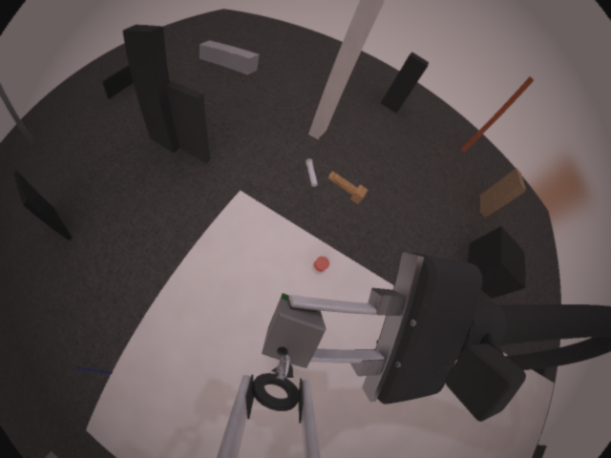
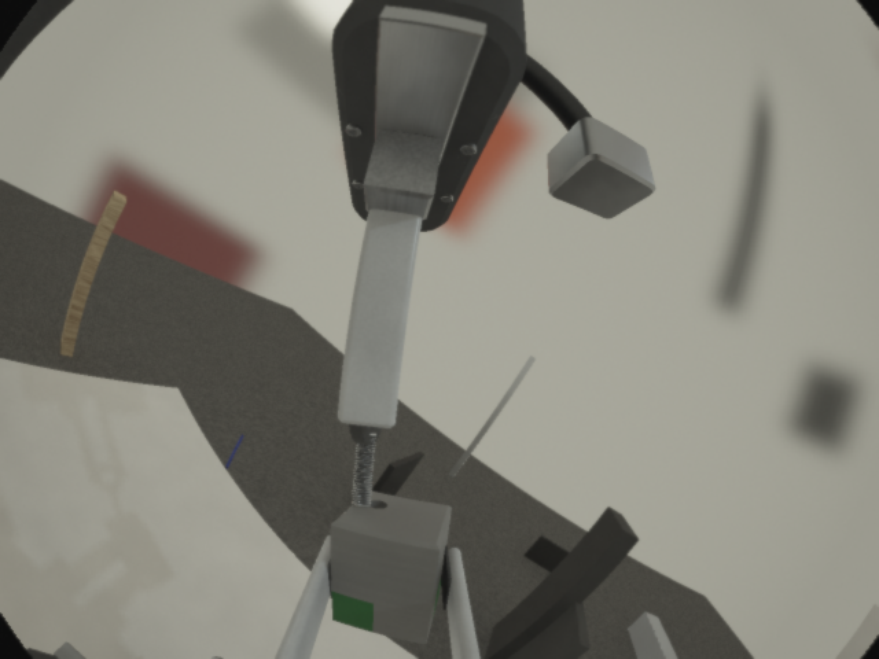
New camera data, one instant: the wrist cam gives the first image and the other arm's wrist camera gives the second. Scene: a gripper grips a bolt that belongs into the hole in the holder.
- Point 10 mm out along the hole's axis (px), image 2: (379,475)
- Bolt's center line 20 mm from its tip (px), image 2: (366,441)
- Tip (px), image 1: (285,358)
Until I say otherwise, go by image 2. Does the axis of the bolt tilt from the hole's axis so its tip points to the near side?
Yes
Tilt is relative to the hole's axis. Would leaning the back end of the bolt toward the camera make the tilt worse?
No
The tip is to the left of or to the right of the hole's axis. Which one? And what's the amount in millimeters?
Left, 4.9 mm
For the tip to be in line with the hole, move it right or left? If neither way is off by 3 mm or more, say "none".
Right
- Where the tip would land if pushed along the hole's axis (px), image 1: (285,358)
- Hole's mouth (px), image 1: (282,351)
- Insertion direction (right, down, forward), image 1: [-0.07, -0.02, 1.00]
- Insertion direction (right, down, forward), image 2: [-0.11, 0.99, -0.10]
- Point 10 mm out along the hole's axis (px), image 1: (281,360)
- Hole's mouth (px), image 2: (377,504)
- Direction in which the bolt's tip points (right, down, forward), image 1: [0.05, -0.01, 1.00]
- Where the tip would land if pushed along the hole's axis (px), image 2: (361,505)
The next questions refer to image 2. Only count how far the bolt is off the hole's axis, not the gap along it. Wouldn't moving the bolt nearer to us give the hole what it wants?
No
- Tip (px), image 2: (361,504)
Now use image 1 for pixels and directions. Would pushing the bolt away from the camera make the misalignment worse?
Yes
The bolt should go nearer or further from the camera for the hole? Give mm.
Nearer, 4.9 mm.
